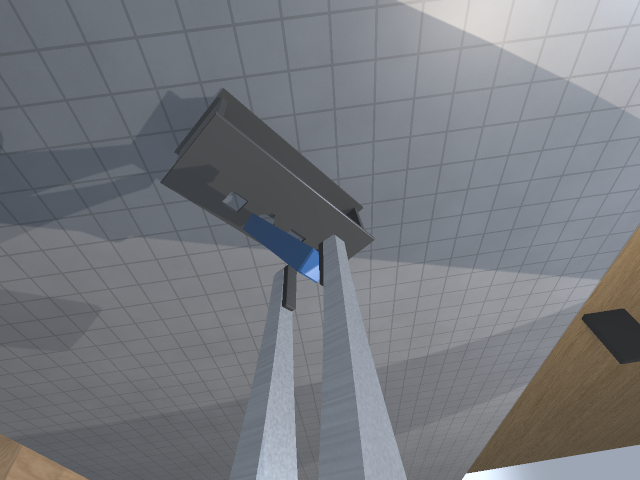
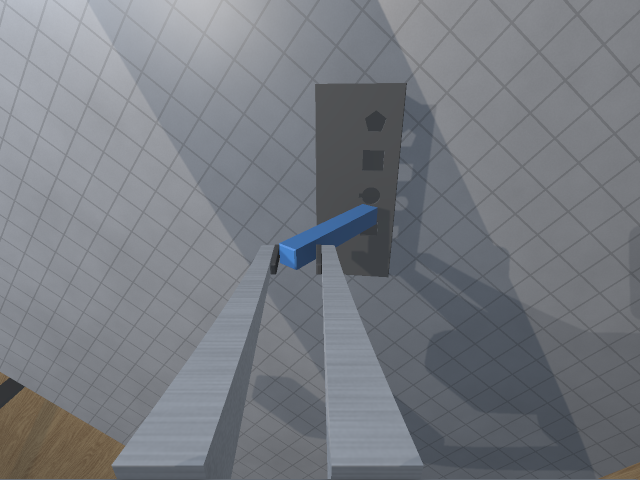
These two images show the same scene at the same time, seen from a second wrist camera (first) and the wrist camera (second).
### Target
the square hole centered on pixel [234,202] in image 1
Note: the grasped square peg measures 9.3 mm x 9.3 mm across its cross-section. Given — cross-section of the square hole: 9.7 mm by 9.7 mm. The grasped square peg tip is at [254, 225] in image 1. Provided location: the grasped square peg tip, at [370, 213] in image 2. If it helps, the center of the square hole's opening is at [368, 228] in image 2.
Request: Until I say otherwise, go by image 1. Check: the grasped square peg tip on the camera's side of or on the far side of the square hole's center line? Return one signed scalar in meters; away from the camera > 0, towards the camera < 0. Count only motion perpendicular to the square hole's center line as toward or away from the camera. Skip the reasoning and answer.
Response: 0.007

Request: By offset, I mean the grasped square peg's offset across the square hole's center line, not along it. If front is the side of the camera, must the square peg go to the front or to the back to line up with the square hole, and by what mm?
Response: To the front, 7 mm.
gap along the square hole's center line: 0.009 m
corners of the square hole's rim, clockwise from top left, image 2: [360, 220], [378, 221], [376, 236], [360, 235]
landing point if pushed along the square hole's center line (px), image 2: [369, 208]

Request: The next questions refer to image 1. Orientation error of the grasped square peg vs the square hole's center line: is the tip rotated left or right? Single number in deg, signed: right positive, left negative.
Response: -17
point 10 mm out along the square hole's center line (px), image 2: [369, 235]
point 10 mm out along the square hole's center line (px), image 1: [233, 213]
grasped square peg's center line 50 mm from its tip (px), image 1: [296, 253]
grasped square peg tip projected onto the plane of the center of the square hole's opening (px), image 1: [255, 214]

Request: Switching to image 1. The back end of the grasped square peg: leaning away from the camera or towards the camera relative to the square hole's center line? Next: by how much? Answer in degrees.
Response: towards, 27°

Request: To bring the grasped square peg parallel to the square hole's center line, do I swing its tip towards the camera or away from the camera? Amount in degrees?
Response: towards, 27°
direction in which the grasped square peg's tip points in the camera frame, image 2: [0.63, -0.32, 0.70]
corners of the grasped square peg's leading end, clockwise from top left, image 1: [252, 214], [265, 222], [256, 236], [243, 228]
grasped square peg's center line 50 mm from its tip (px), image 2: [310, 244]
